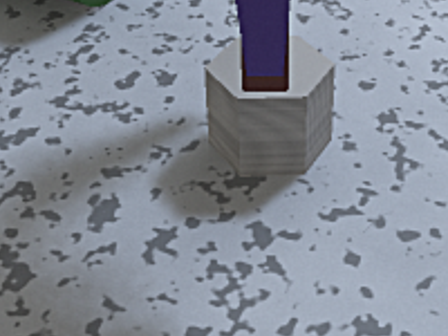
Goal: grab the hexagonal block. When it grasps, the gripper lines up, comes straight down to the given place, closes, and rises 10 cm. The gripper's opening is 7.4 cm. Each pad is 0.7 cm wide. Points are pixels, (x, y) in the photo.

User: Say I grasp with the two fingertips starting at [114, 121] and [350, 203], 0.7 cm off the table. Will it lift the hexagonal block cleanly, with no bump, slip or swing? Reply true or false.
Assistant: false
